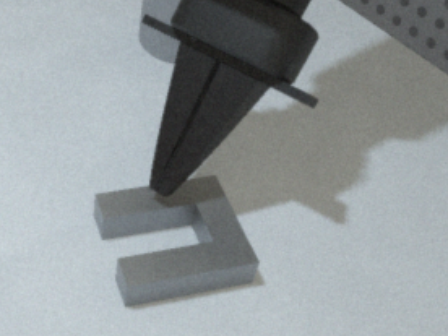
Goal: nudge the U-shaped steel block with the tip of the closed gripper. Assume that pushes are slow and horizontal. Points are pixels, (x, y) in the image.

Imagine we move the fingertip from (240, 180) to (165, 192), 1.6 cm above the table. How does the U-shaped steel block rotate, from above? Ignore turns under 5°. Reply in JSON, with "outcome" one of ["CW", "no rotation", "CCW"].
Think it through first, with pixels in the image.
In the image, it goes mostly left.
The center of mass is at (179, 236). Projected to the push's height, it's at (181, 231).
The push's line passes above the center of mass.
Pushing left, above the center of mass, turns it counterclockwise.
Answer: {"outcome": "CCW"}
